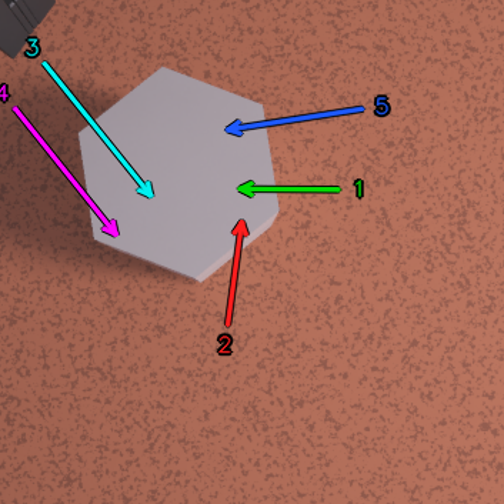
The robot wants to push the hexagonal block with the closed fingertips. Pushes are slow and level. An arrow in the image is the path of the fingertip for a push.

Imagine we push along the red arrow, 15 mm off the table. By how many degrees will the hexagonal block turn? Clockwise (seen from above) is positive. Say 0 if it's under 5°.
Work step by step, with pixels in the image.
The push goes from [227, 324] to [241, 222].
In the image, it goes mostly up.
The center of mass is at [183, 184].
The push's line passes right of the center of mass.
Pushing up, right of the center of mass, turns it counterclockwise.
Answer: -26
